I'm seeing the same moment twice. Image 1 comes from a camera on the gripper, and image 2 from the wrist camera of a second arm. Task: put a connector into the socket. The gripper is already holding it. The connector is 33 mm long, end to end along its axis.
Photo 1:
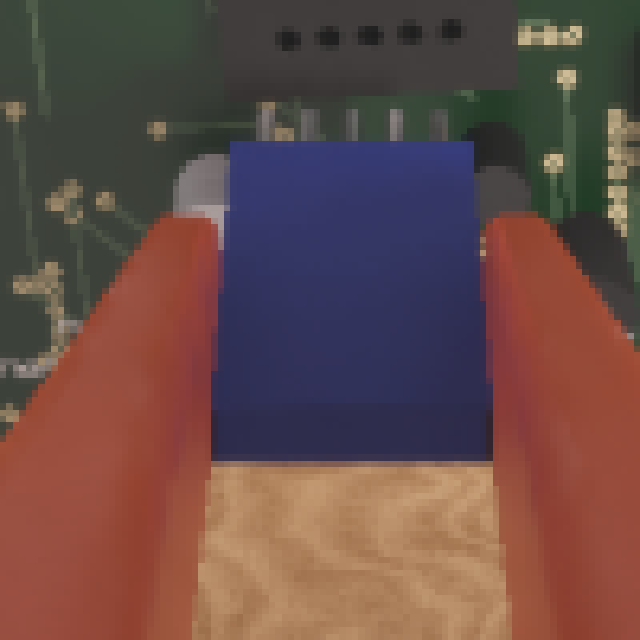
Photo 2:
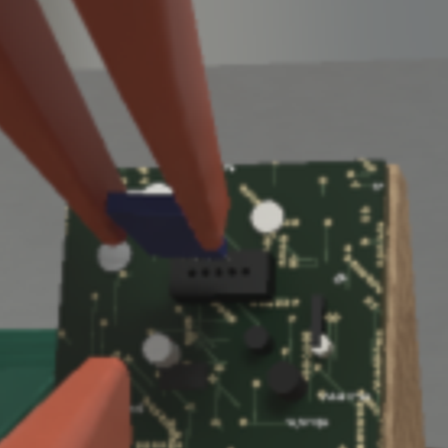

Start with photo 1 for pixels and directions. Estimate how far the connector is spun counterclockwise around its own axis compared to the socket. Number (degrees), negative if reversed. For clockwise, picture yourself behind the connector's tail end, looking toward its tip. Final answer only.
-4
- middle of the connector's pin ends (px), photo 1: (351, 115)
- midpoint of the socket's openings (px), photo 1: (369, 36)
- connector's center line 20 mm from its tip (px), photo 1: (351, 293)
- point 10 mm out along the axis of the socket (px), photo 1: (370, 112)
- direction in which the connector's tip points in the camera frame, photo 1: [0.00, -0.45, 0.90]
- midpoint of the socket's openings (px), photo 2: (218, 272)
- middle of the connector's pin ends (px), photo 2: (198, 258)
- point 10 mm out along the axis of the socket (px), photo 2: (204, 257)
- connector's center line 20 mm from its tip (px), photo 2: (168, 226)
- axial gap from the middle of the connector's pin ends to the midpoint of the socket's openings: 10 mm
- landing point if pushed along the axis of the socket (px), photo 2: (212, 272)
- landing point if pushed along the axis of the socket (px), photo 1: (351, 38)

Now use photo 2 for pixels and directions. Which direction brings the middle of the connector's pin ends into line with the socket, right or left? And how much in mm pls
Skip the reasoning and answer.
1 mm right
